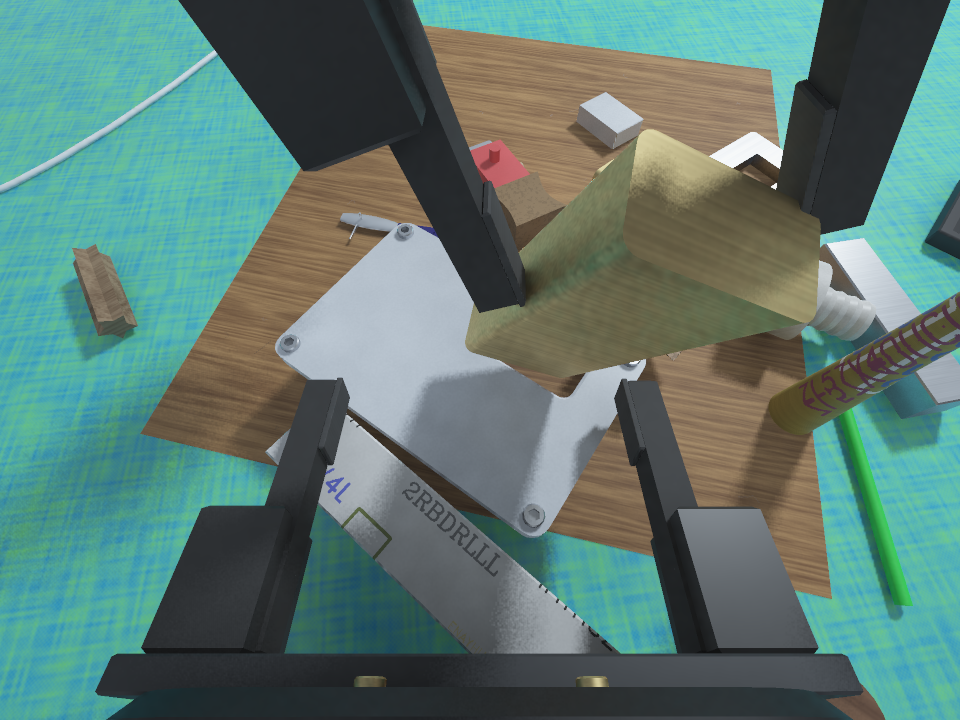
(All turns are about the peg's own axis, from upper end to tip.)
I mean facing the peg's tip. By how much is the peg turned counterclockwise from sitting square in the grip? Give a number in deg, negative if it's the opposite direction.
23
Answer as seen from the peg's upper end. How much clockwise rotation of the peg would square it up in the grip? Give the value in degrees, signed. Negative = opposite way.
-23
